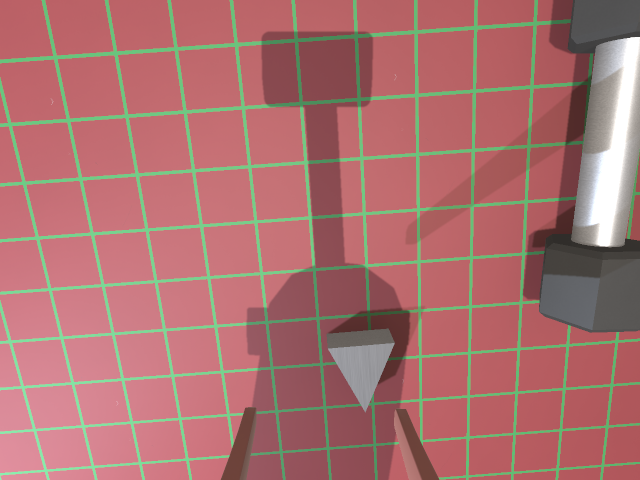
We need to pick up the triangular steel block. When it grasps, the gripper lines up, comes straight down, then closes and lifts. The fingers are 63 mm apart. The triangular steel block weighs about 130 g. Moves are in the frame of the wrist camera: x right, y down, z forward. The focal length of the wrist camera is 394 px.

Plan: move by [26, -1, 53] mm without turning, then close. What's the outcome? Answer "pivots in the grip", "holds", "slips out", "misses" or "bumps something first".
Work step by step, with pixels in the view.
Open fingertips: [314, 373] and [420, 374]
Their height above the table: 22 mm
Way in: clear.
Between the pads: nothing. They close 3 mm short of it.
Answer: misses

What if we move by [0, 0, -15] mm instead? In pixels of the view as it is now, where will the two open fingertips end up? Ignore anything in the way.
[250, 430] and [400, 431]

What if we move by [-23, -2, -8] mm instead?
[201, 419] and [346, 420]

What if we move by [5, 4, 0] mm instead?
[266, 422] and [404, 424]

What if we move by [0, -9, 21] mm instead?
[263, 377] and [386, 379]
